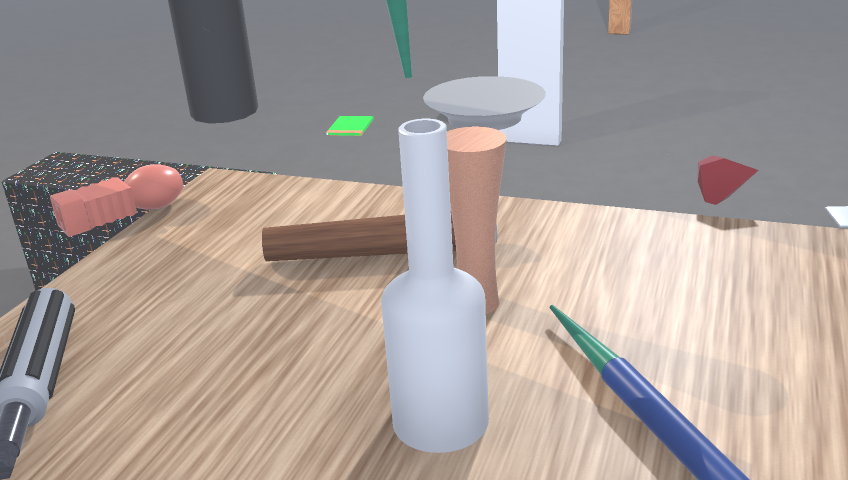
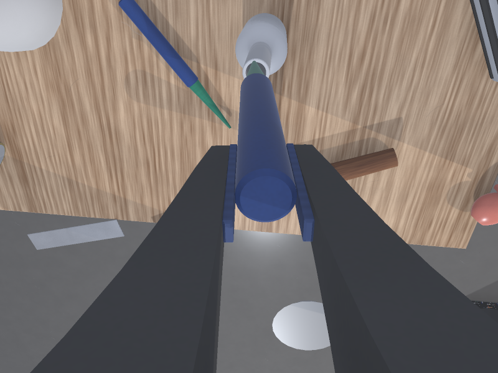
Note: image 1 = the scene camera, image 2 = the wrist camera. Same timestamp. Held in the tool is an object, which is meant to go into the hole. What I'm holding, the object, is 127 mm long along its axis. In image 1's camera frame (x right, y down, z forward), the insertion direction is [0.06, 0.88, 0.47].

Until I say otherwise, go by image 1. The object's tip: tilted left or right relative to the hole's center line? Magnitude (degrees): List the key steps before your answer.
Tip at (408, 77)
20 mm back along its center line: (397, 5)
If it were straight, that would be at (403, 4)
The difference has a component of 6.2 px left
At about 3.72 px/mm, that's 6.2 / 3.72 = 1.7 mm
Its back end leans asin(1.7 / 20) = 5° that way, so its tip points right
So: Right, 5 degrees
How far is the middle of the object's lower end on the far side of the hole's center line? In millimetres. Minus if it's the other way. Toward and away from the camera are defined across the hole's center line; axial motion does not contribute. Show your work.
Image 1: tip at (408, 77), hole at (422, 126)
Image 2: tip at (254, 62), hole at (255, 72)
Let g be the gap along the axis, d the offset away from image 1's camera, and s the offset to the right in image 1
s ≈ -3.1 mm
In image 1 it looks 13.9 mm out along the axis: 0.94 g + 0.35 d = 13.9
In image 2 it looks -4.2 mm out along the axis: 0.24 g + 0.83 d + 0.51 s = -4.2
Solving: g = 17.9 mm, d = -8.3 mm
So: -8.3
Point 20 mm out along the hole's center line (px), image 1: (418, 60)
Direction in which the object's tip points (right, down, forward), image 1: [0.14, 0.87, 0.47]
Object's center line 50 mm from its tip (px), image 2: (256, 90)
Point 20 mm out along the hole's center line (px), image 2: (253, 83)
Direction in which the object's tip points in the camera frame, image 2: [0.00, -0.48, 0.88]
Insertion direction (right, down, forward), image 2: [0.07, -0.50, 0.86]
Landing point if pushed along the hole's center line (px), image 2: (256, 54)
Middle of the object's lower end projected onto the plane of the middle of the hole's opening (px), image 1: (412, 137)
